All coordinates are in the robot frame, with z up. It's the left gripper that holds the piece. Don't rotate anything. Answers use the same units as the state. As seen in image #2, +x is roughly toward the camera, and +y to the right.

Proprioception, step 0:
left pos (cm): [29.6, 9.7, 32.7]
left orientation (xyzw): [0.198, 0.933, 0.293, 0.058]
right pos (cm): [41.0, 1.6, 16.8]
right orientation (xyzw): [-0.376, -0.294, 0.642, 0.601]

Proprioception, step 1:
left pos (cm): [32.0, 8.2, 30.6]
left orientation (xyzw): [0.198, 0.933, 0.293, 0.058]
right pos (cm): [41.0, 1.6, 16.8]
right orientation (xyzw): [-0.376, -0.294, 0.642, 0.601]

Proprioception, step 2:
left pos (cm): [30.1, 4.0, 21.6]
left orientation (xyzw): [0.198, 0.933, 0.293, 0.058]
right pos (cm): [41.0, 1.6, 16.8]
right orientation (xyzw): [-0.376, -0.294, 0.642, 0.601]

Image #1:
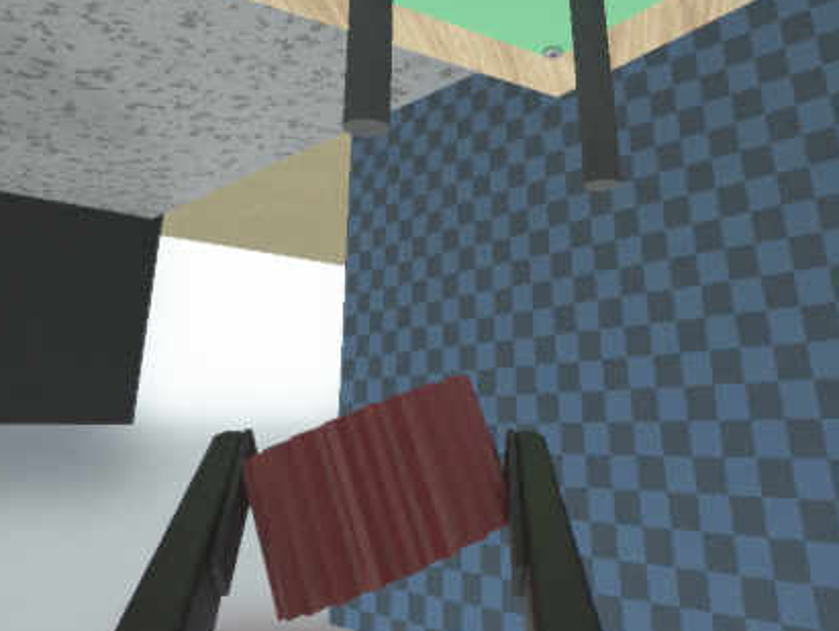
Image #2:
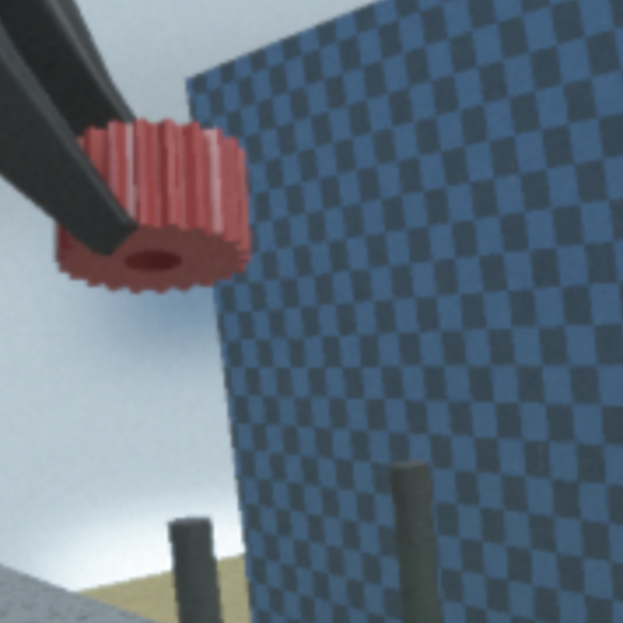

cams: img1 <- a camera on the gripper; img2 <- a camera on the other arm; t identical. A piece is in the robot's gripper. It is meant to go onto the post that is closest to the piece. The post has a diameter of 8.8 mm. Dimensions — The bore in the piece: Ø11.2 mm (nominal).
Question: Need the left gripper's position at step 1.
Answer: [32.0, 8.2, 30.6]
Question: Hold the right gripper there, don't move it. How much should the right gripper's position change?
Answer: [0.0, 0.0, 0.0]
